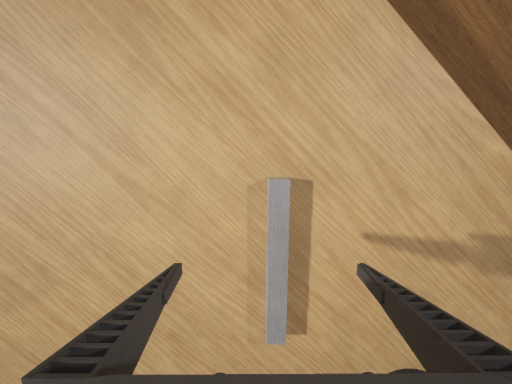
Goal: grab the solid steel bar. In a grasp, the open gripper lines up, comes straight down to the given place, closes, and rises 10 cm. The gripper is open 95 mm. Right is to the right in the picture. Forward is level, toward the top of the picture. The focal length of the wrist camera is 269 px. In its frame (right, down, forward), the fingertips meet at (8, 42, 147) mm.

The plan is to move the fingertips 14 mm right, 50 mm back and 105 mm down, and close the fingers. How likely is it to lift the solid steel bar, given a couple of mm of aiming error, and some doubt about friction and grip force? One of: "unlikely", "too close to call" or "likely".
too close to call

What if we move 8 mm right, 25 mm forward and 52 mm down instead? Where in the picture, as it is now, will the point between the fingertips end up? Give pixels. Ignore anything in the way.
(276, 202)

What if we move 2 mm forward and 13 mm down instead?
(268, 255)
